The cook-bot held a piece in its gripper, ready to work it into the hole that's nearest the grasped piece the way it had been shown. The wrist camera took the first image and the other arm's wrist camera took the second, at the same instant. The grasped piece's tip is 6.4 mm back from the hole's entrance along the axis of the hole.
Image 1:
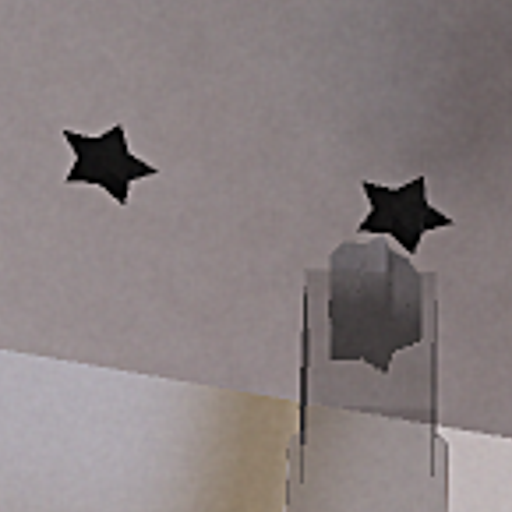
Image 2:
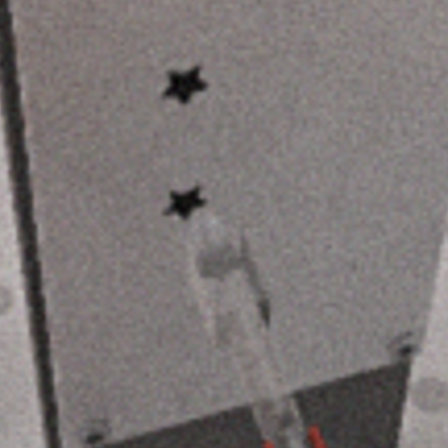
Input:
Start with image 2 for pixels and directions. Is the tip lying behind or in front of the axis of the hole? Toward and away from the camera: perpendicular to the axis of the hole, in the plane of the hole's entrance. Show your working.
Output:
Image 2: tip at (203, 223), hole at (185, 203)
Image 1: tip at (372, 257), hole at (401, 213)
Let g be the gap along the axis, d the offset away from image 2's camera, and s the offset to the right in image 2
s ≈ 1.1 mm
In image 2 it looks 4.0 mm out along the axis: 0.75 g + 0.67 d = 4.0
In image 1 it looks -1.5 mm across the axis (right is positive): 0.92 d - 0.39 s = -1.5
Solving: g = 6.4 mm, d = -1.2 mm
So: In front

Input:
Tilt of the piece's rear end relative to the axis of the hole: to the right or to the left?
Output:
Left

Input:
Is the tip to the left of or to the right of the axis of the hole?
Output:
Right

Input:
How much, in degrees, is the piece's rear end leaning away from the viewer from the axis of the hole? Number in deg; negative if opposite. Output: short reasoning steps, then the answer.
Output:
If it were straight, the piece would be seen about 49° from end-on
It's seen about 57° from end-on
Its rear end leans 57 - 49 = 8° away from the viewer, so its tip points toward the viewer
So: 8
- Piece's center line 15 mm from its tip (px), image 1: (368, 399)
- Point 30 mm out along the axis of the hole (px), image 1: (339, 486)
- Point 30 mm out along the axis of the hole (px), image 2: (251, 339)
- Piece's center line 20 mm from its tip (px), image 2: (242, 327)
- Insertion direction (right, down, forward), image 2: [-0.37, -0.73, 0.57]
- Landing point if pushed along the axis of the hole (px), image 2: (189, 195)
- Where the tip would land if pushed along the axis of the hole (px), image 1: (384, 204)
